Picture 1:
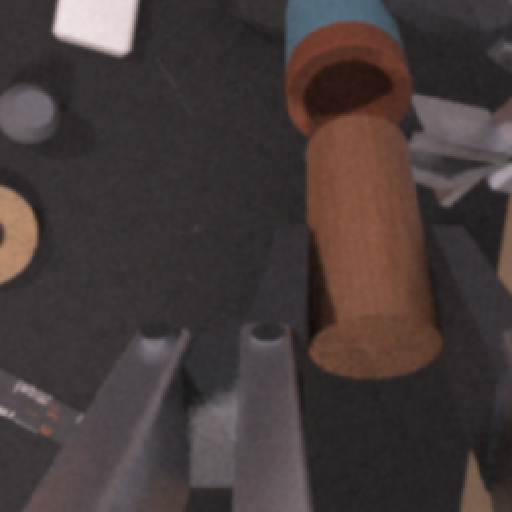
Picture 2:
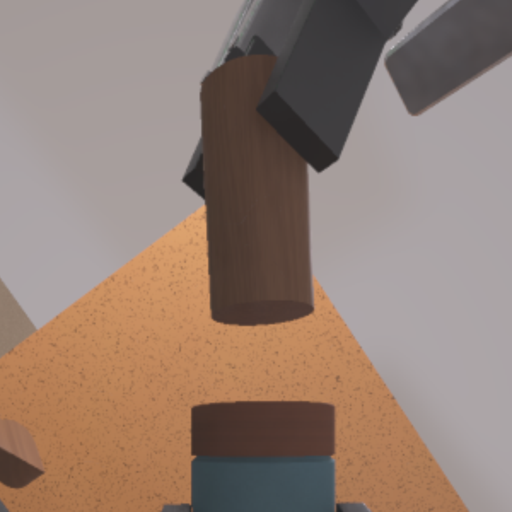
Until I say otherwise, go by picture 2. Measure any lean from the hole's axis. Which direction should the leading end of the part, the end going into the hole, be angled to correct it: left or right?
left

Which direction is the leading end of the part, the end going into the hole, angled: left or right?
right

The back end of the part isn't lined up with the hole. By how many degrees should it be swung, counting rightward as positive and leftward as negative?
+3°
